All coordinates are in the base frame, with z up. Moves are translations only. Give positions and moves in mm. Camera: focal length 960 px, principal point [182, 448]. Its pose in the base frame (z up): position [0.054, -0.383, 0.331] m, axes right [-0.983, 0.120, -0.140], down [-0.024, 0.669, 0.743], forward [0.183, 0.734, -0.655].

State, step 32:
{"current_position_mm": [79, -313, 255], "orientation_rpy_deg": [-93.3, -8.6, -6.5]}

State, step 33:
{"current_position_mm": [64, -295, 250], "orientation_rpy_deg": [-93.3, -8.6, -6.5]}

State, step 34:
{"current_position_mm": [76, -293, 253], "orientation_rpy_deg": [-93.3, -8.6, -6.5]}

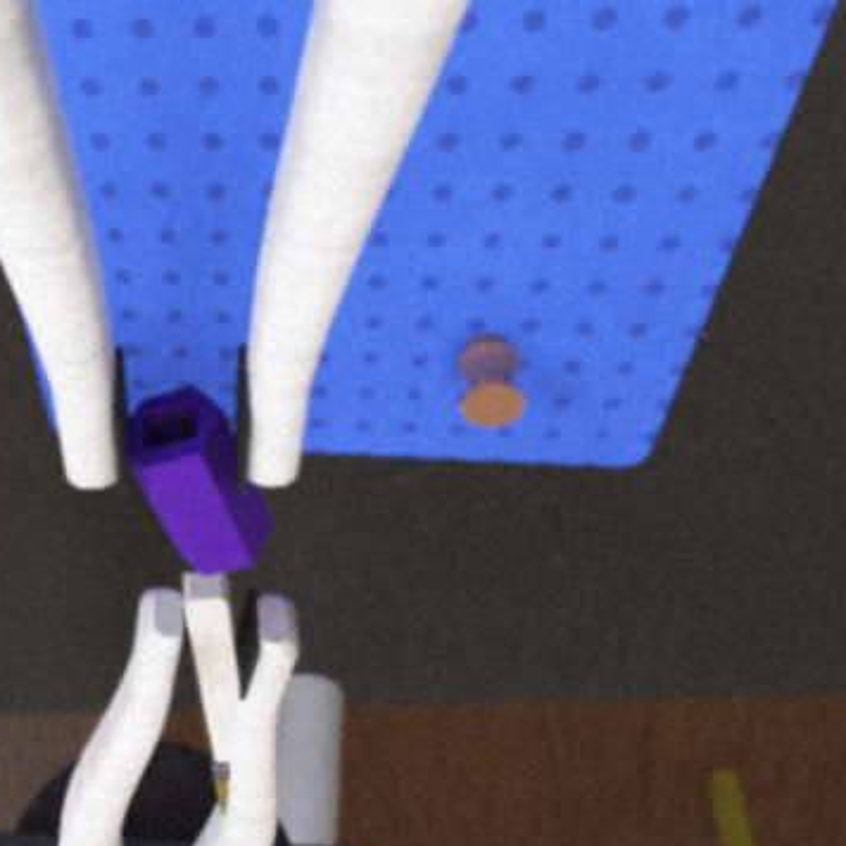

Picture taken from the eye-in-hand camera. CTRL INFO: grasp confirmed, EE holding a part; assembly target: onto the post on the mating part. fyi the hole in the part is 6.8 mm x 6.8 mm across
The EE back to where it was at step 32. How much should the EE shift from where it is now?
[3, -20, 2]
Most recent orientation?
[-93.3, -8.6, -6.5]
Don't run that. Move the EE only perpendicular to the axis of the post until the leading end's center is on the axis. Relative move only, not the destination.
[4, 0, 1]
